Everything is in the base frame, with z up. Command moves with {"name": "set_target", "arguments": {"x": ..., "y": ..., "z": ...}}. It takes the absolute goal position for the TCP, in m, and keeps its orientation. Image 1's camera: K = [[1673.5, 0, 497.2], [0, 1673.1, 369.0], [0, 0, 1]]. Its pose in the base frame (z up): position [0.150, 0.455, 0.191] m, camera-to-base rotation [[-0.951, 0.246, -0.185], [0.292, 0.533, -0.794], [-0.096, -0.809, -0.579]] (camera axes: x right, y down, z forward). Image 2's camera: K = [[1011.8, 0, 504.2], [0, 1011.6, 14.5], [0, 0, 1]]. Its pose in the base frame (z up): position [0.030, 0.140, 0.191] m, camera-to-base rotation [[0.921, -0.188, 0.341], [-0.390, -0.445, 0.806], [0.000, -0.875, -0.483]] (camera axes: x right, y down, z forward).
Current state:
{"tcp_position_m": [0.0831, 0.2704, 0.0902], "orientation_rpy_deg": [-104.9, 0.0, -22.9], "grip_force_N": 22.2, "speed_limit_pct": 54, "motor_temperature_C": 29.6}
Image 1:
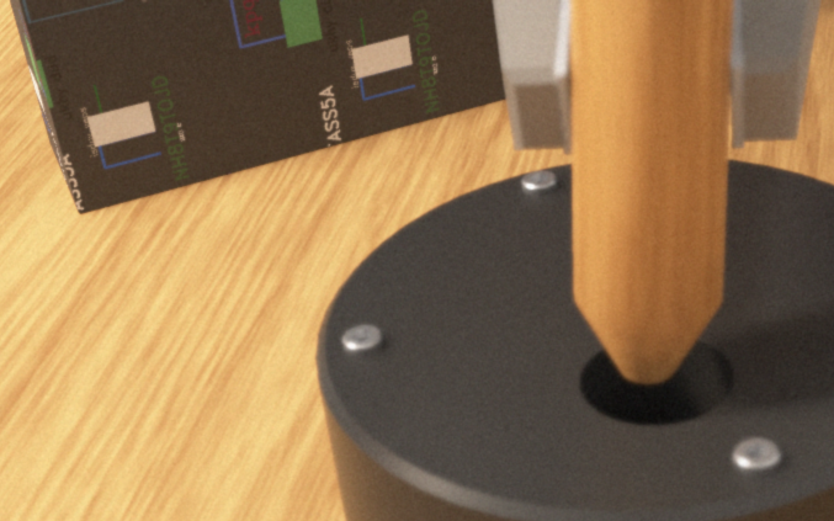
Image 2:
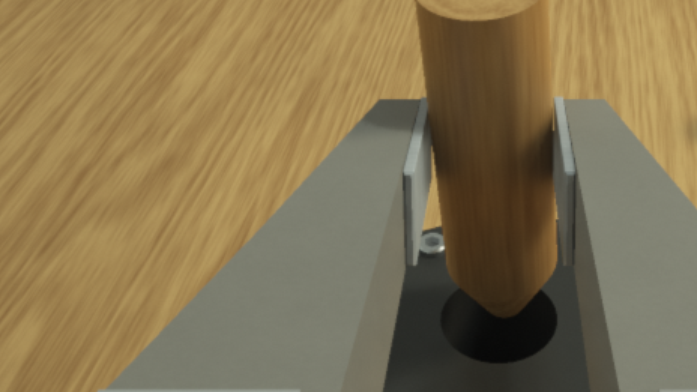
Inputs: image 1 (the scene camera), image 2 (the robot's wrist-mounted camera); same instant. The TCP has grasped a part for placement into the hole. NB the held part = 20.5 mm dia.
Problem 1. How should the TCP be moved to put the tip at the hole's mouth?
{"name": "set_target", "arguments": {"x": 0.0815, "y": 0.2695, "z": 0.0875}}
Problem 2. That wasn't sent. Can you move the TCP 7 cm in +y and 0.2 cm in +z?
{"name": "set_target", "arguments": {"x": 0.0831, "y": 0.3404, "z": 0.0922}}
